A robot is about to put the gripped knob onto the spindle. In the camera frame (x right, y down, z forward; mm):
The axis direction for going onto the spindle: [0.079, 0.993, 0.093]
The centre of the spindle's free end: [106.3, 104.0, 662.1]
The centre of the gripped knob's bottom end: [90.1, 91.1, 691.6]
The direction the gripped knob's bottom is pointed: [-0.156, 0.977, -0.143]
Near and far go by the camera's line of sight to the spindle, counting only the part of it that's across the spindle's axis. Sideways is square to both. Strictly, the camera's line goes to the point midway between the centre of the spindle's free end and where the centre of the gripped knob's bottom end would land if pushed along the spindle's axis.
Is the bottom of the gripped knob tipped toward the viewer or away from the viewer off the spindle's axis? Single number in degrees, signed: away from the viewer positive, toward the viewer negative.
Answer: -15

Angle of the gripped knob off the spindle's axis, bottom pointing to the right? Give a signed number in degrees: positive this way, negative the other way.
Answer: -12

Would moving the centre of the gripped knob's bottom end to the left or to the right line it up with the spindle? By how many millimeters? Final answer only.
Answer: right, 19 mm

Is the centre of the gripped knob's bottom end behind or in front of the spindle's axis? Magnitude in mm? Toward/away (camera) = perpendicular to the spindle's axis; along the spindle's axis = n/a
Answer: behind, 28 mm
